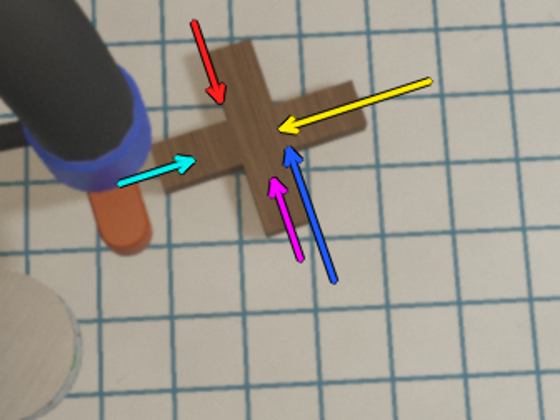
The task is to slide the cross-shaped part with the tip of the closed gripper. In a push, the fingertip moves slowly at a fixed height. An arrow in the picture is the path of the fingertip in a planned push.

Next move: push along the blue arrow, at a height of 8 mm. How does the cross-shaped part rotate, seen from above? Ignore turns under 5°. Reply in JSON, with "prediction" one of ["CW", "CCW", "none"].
{"prediction": "CCW"}
